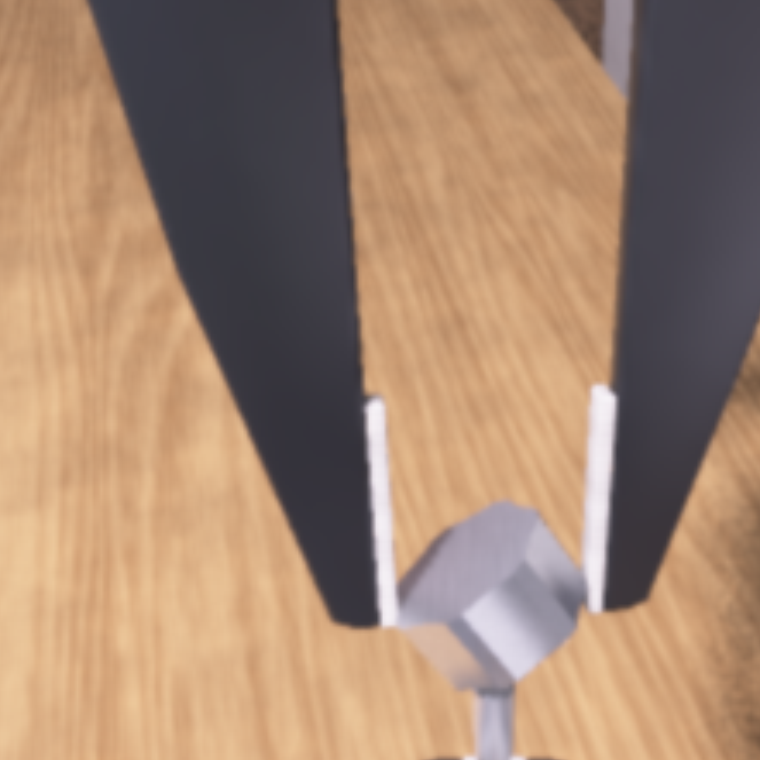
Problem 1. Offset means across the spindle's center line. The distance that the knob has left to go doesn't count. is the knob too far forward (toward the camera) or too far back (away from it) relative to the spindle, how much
too far forward, 2.0 mm

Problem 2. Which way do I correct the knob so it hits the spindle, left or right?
left

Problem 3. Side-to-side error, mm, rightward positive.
3.1 mm

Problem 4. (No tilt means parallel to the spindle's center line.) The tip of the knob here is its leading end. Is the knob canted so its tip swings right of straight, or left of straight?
Right

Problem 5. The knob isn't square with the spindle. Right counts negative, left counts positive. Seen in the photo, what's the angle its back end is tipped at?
34°

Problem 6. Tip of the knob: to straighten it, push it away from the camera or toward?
Toward
